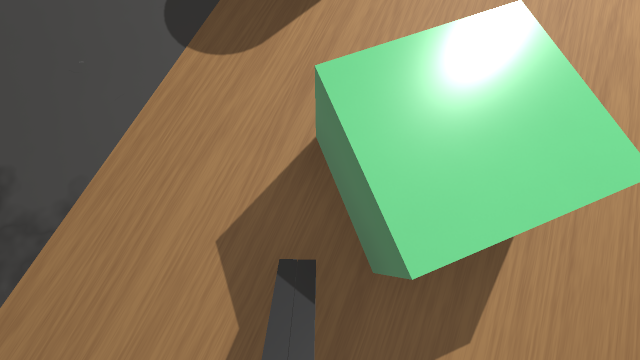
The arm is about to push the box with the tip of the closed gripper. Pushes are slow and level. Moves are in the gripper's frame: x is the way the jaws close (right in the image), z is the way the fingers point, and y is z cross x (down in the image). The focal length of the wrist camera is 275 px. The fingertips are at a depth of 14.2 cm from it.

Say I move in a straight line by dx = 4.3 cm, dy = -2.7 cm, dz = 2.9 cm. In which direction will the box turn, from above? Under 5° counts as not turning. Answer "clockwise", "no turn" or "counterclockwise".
no turn

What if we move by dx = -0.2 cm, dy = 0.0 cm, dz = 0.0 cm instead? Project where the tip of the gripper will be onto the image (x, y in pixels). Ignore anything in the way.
[293, 274]

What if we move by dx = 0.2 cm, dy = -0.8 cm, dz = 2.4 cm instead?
[304, 231]
